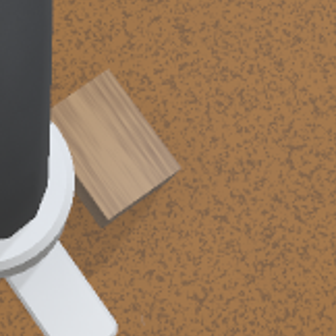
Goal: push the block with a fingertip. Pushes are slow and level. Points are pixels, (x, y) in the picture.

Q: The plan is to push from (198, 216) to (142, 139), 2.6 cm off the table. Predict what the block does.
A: It slides, and turns counterclockwise by about 40° (seen from above).

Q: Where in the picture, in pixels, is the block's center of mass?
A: (104, 151)
